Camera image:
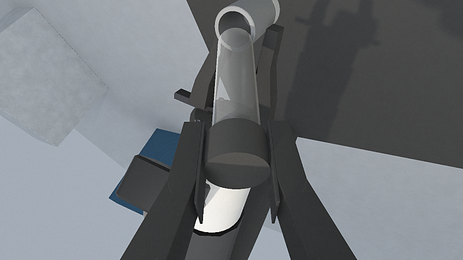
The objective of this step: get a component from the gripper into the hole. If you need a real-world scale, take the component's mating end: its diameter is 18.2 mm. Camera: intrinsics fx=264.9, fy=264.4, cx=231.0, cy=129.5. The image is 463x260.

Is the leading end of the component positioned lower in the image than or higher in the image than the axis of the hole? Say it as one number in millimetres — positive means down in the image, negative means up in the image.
4.9
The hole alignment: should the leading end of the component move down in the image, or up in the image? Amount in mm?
up, 4.9 mm
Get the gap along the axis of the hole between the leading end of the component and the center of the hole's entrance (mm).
5.2 mm
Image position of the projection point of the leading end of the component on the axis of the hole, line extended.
x=230, y=32
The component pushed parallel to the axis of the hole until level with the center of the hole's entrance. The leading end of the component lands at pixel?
x=239, y=40
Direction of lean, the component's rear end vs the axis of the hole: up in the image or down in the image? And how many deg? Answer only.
down, 10 degrees
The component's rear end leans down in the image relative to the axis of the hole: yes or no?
yes
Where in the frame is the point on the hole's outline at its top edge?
x=234, y=11
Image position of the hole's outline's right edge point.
x=250, y=32
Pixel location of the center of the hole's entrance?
x=234, y=30
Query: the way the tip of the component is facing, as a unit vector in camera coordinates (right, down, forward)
[0.00, -0.75, 0.67]
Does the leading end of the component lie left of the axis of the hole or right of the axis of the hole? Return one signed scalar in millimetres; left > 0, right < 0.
-3.0
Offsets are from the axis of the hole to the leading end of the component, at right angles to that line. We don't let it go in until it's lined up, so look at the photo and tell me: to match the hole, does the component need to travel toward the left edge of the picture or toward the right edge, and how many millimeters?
Toward the left edge, 3.0 mm
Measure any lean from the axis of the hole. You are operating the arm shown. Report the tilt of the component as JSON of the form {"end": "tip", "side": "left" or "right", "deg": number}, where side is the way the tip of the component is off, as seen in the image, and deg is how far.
{"end": "tip", "side": "left", "deg": 24}
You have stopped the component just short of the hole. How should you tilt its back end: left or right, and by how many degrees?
Left, 24°
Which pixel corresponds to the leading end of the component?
x=235, y=43
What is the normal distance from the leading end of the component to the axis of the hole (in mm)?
5.8 mm
